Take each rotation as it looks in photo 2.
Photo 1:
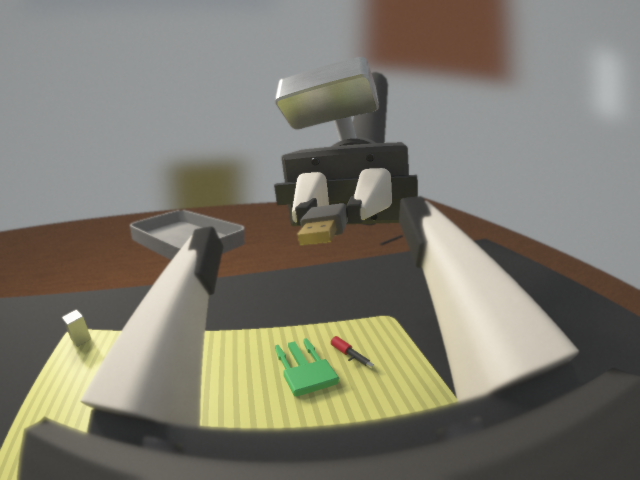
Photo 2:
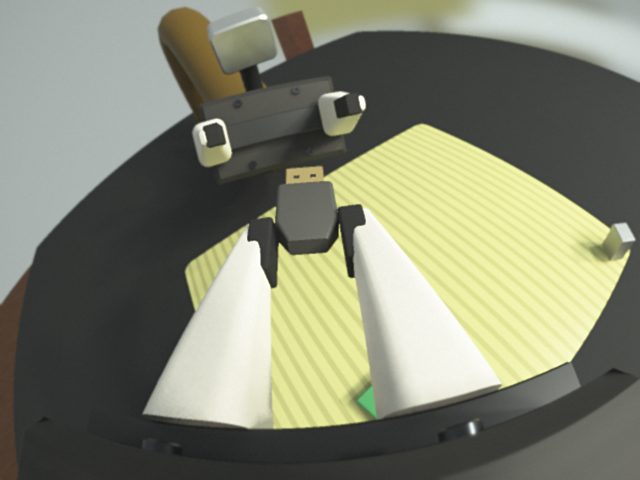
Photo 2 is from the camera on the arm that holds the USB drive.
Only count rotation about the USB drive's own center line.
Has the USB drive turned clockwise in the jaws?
Yes
